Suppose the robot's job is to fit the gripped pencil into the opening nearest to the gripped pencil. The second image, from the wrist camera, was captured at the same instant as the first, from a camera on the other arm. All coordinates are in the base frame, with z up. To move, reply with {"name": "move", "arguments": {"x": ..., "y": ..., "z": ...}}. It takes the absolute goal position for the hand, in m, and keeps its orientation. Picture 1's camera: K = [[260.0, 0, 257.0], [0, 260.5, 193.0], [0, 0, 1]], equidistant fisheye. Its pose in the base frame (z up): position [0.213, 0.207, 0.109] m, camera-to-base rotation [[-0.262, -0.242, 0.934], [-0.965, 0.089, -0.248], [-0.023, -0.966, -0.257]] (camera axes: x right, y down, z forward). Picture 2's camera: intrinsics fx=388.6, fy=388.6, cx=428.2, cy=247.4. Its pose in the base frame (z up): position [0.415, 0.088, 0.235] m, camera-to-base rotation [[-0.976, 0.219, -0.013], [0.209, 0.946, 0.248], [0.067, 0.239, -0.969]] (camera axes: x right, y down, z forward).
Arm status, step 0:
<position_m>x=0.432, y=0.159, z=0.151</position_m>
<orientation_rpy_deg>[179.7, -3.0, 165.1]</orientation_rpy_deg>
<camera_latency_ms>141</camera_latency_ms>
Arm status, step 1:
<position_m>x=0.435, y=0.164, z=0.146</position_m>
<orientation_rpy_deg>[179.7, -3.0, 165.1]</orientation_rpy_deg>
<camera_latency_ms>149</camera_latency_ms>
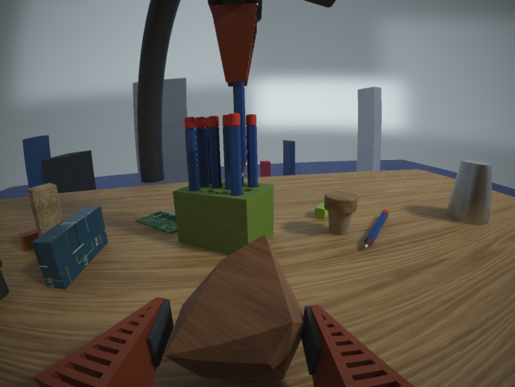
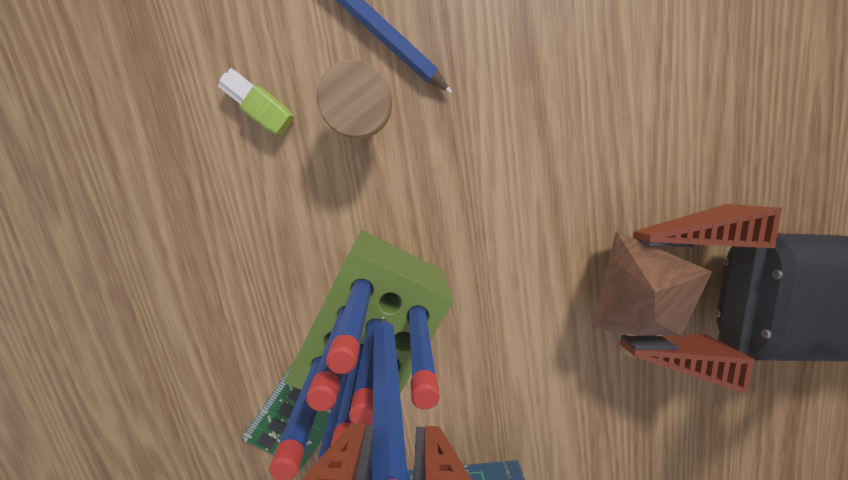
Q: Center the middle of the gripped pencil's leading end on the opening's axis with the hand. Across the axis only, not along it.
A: {"name": "move", "arguments": {"x": 0.432, "y": 0.162, "z": 0.146}}

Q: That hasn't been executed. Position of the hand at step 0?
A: x=0.432, y=0.159, z=0.151

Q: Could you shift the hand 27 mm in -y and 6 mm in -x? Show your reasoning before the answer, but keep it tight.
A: Now at x=0.435, y=0.164, z=0.146
Move by x=-0.006, y=-0.027, z=0.000
x: 0.435 - 0.006 = 0.429
y: 0.164 - 0.027 = 0.137
z: 0.146 + 0.000 = 0.146
Answer: {"name": "move", "arguments": {"x": 0.429, "y": 0.137, "z": 0.146}}
